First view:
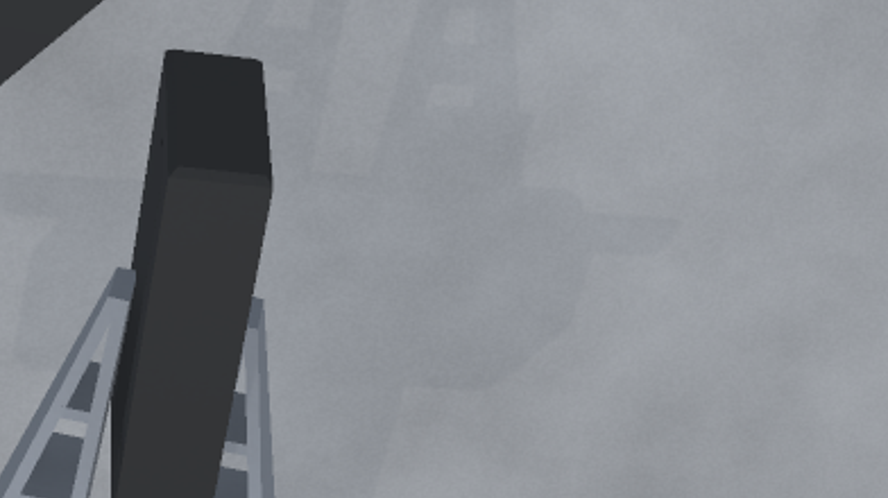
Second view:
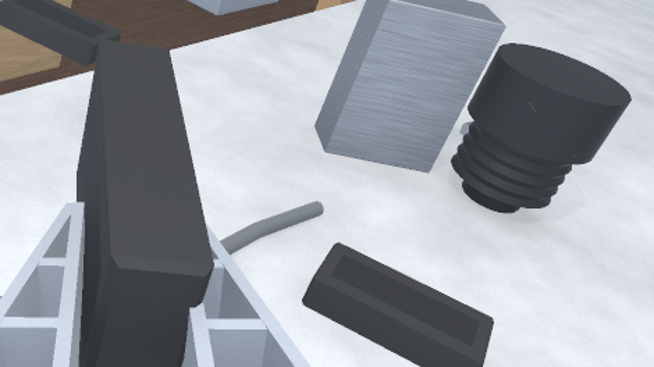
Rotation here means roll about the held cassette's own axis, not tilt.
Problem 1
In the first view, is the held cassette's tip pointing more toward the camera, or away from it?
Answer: Toward
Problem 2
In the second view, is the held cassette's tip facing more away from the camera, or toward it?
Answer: Away
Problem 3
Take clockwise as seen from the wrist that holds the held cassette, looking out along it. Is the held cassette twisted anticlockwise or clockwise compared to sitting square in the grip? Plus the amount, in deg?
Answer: Clockwise, 9°
